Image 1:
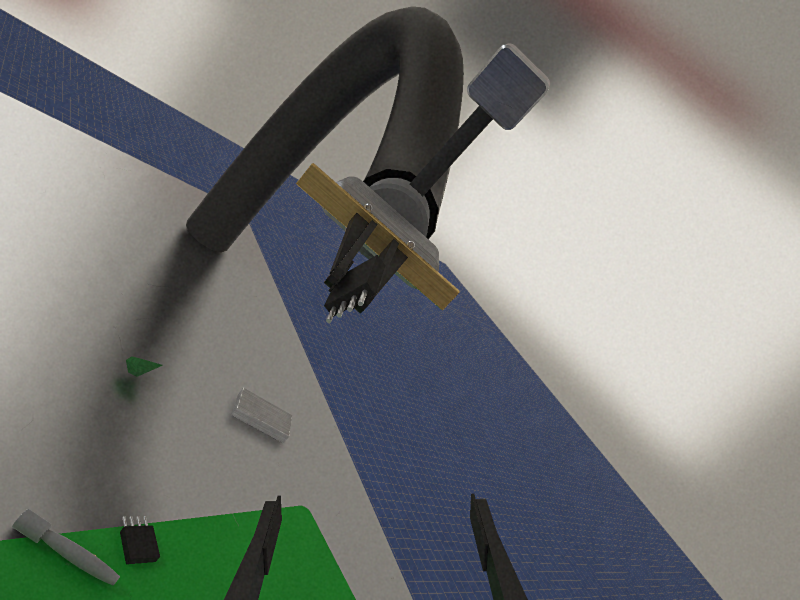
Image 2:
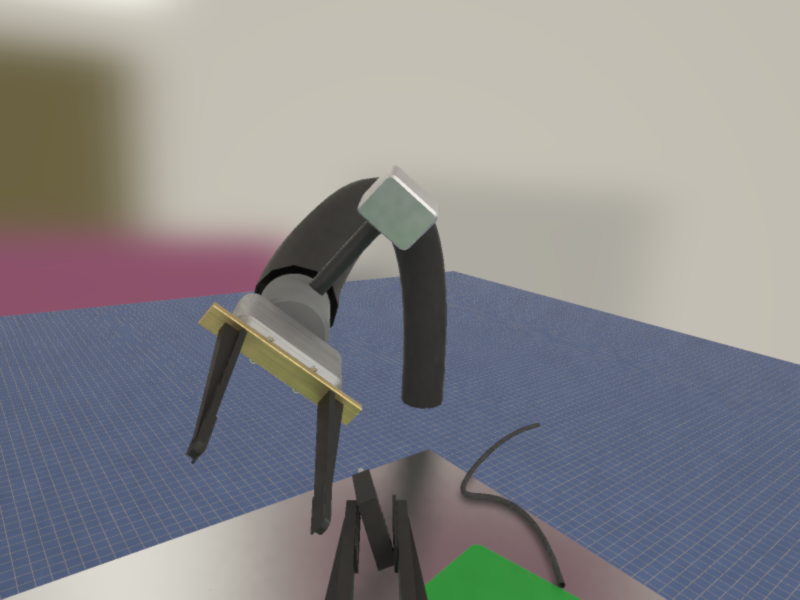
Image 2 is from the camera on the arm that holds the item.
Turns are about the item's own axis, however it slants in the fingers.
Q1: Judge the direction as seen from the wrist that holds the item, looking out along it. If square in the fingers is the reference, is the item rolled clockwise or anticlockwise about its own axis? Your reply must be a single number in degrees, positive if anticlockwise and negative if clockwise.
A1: 17

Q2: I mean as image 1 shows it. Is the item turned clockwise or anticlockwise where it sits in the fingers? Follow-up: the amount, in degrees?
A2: Clockwise, 17°

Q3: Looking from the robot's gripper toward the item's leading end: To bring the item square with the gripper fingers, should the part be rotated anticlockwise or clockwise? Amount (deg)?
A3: Clockwise, 17°
